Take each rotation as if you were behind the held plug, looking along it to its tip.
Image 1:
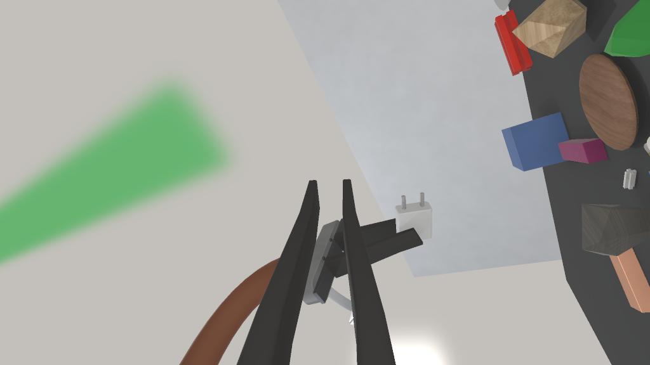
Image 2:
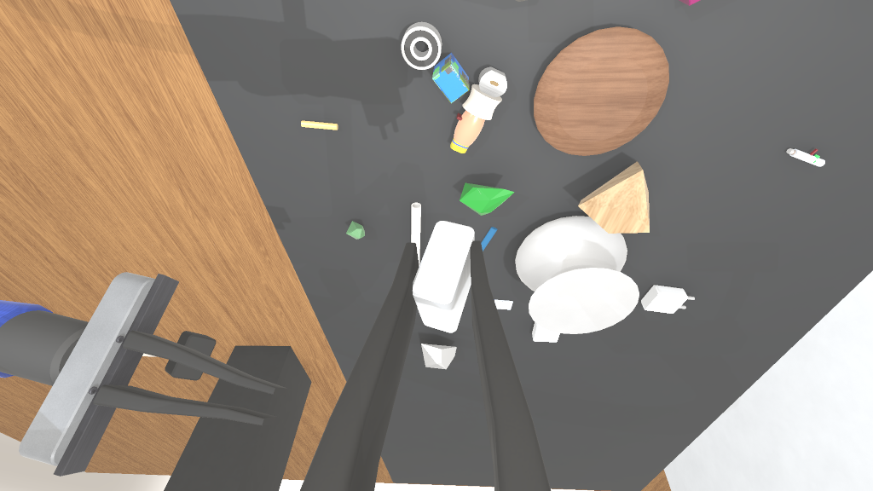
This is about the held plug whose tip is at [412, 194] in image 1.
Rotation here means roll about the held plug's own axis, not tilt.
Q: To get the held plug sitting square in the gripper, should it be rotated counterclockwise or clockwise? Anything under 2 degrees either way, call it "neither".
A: Counterclockwise
